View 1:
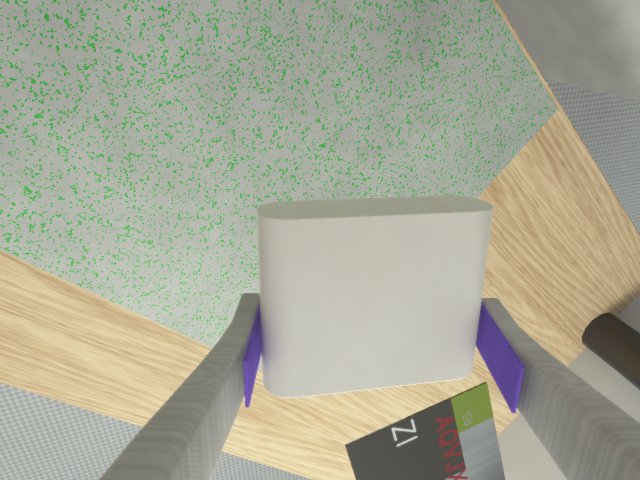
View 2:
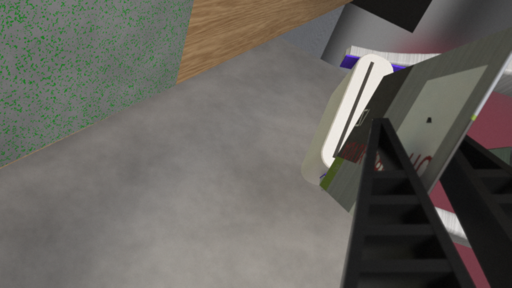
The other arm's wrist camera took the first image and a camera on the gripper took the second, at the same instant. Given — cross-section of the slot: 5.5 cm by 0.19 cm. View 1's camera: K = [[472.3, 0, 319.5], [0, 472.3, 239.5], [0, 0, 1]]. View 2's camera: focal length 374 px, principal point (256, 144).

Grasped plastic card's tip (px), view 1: (417, 412)
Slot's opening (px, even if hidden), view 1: (366, 366)
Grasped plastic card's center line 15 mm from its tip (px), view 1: (426, 446)
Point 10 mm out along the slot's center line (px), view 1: (364, 393)
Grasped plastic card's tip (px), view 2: (352, 131)
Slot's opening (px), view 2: (354, 108)
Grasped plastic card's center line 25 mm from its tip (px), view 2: (369, 132)
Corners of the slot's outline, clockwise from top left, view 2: (370, 62), (374, 63), (336, 157), (332, 156)
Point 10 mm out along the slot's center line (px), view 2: (360, 101)
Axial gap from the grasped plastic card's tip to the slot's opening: 21 mm
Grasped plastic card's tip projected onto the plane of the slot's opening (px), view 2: (338, 142)
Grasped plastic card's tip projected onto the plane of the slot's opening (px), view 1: (422, 358)
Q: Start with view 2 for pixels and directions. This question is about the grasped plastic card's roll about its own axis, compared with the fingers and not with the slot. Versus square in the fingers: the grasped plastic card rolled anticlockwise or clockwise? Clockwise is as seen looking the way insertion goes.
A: Clockwise
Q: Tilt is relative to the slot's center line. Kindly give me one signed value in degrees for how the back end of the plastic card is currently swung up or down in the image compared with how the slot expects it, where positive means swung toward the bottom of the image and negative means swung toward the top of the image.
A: +15°
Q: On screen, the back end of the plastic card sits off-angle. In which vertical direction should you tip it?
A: Up
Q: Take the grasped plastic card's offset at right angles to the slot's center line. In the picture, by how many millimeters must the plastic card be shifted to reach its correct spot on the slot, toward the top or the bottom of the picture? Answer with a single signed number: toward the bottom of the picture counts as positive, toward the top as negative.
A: -17 mm
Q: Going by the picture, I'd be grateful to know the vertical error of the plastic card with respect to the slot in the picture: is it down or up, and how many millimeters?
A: Down, 17 mm
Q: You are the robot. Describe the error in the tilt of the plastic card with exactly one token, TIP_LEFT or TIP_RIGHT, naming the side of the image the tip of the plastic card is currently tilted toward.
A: TIP_RIGHT
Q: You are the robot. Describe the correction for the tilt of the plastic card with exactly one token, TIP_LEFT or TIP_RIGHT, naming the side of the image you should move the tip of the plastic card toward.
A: TIP_LEFT
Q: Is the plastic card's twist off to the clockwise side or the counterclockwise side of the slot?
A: clockwise
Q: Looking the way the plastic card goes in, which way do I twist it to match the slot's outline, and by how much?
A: Counterclockwise, 5°
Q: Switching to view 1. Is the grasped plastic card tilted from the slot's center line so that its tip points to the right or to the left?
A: Left
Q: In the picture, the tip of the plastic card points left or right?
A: left
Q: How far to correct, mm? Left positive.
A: 18 mm
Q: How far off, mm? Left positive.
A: -18 mm
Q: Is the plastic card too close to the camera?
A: No.
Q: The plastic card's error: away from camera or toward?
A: Away from the camera.
